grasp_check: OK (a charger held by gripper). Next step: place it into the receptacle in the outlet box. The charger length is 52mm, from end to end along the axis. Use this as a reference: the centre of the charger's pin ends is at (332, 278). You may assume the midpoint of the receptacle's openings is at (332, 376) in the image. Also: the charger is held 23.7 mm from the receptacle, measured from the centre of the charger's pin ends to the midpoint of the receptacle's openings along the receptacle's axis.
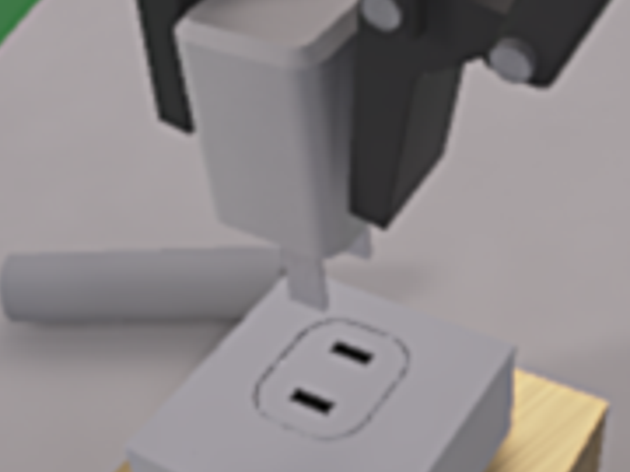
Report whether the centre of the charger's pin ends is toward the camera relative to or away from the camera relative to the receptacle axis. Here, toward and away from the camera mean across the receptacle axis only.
Toward

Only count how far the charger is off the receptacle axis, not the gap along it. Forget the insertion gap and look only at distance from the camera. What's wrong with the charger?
Too close to the camera.

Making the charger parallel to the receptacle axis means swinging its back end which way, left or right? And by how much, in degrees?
Right, 0.6°

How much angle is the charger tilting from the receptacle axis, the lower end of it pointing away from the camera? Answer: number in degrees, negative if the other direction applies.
2.0
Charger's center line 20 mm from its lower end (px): (318, 179)
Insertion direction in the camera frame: [0.11, 0.81, 0.58]
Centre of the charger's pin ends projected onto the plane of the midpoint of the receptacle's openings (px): (344, 381)
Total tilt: 2.1°
